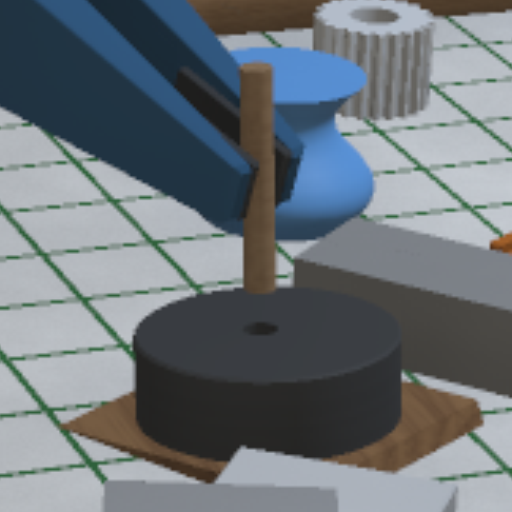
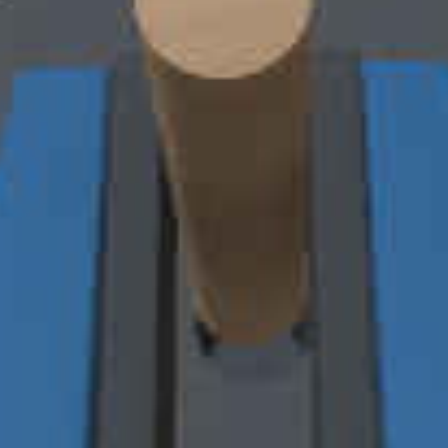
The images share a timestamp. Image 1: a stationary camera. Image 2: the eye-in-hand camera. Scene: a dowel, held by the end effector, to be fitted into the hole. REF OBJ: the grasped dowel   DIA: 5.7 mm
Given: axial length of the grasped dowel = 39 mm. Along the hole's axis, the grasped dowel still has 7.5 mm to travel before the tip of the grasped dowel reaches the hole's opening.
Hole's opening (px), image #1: (260, 329)
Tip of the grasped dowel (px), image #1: (260, 288)
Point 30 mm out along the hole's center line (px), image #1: (257, 163)
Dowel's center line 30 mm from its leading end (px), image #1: (256, 121)
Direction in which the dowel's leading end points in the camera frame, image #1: [0.02, 0.88, 0.47]
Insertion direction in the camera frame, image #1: [0.02, 0.88, 0.48]
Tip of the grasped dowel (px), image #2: (250, 291)
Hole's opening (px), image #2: (254, 326)
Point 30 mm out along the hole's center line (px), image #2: (240, 153)
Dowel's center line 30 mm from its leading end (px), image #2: (231, 92)
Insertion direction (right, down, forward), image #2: [0.01, 0.26, 0.97]
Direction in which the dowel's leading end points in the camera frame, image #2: [0.02, 0.26, 0.97]
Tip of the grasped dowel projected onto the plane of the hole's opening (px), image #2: (252, 325)
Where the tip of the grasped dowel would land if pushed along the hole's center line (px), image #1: (260, 328)
